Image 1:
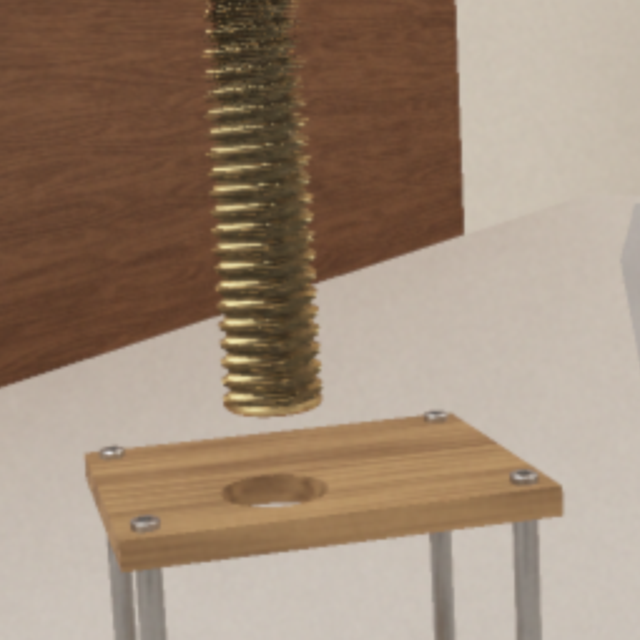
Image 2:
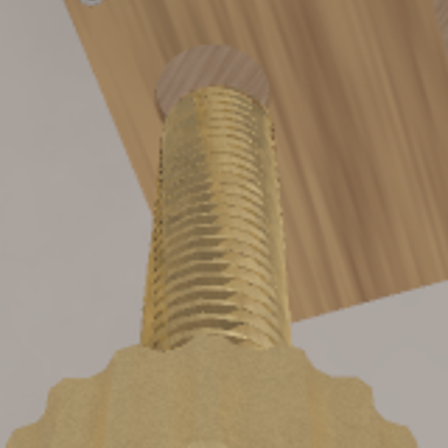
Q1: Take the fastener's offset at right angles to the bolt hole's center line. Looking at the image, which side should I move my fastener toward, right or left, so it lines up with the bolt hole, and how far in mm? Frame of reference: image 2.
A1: Left, 1 mm
